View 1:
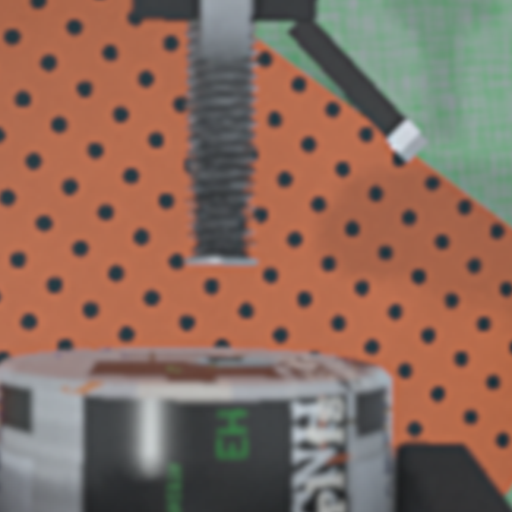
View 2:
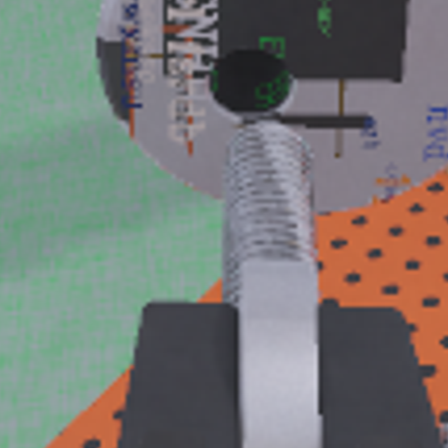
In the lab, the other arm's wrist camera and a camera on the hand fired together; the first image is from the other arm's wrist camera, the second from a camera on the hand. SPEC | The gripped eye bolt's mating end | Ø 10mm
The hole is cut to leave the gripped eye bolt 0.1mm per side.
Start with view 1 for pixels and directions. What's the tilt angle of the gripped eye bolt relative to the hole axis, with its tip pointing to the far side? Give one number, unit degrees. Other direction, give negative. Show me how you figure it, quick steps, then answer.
If it were straight, the gripped eye bolt would be seen about 90° from end-on
It's seen about 90° from end-on
Its back end leans 90 - 90 = 0°
Final answer: 0

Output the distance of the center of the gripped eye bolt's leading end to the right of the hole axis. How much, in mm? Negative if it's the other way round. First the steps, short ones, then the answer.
Tip at [221, 264], hole at [237, 360]
Gap along the axis ≈ 12.4 mm
Pushed straight in, it lands at [221, 360]
Its miss has a component of 16.1 px left
Scale that way ≈ 7.7 px/mm
Offset = 16.1 / 7.7 = 2.1 mm
Final answer: -2.1
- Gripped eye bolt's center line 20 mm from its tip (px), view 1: [221, 114]
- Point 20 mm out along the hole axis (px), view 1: [237, 206]
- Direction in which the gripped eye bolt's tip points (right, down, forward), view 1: [-0.01, 0.99, -0.11]
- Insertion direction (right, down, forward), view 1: [-0.01, 0.99, -0.11]
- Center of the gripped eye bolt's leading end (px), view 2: [268, 155]
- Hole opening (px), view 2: [250, 85]
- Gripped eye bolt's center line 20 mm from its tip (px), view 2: [270, 277]
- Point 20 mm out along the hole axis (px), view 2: [250, 191]
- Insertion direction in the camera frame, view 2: [0.05, -0.47, 0.88]
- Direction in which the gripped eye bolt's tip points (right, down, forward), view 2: [0.05, -0.47, 0.88]
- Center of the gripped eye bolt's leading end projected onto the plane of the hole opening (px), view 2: [266, 91]

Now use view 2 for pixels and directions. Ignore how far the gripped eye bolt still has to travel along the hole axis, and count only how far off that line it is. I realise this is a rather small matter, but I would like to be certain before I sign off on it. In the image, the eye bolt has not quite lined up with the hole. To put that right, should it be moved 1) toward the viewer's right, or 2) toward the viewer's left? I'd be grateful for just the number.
2
